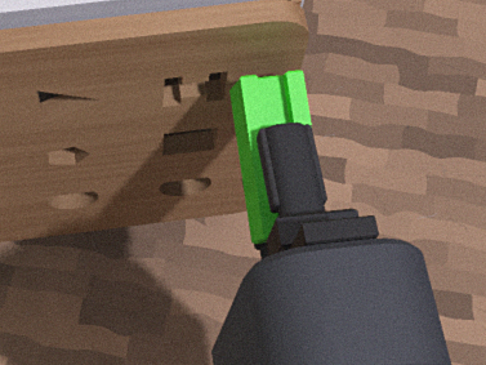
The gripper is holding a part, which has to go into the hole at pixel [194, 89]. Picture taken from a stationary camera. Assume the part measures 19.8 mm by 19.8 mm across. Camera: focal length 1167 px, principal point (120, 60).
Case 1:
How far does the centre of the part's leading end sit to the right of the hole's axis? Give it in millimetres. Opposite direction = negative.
22.8
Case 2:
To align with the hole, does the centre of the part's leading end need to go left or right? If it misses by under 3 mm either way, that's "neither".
Left
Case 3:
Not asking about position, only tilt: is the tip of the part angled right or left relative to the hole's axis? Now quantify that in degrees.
Right, 2°
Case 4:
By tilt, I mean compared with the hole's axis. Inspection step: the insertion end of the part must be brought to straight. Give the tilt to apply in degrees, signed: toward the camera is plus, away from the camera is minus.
-16°
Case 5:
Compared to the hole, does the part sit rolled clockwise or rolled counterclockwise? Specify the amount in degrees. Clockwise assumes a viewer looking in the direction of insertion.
Clockwise, 3°
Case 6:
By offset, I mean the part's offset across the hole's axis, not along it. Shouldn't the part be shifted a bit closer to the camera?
No
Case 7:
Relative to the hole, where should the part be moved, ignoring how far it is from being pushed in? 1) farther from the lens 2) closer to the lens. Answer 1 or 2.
1
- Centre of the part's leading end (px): (265, 79)
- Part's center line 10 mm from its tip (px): (269, 110)
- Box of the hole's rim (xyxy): [163, 72, 227, 105]
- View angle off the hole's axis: 64°
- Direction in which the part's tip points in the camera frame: [-0.12, -0.97, 0.21]
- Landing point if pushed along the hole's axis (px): (262, 66)
